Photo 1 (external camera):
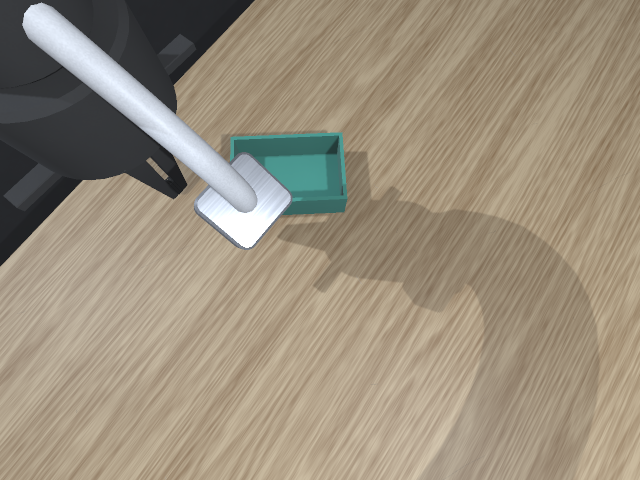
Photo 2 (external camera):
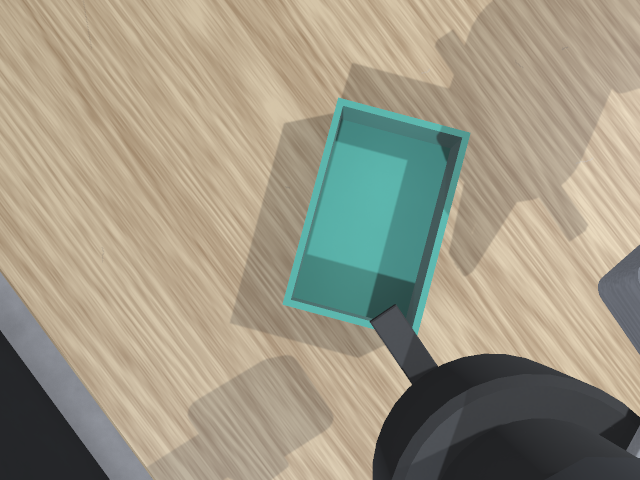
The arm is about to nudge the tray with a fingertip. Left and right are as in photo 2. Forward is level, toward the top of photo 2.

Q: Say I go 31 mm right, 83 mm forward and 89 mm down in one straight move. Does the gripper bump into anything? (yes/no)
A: no
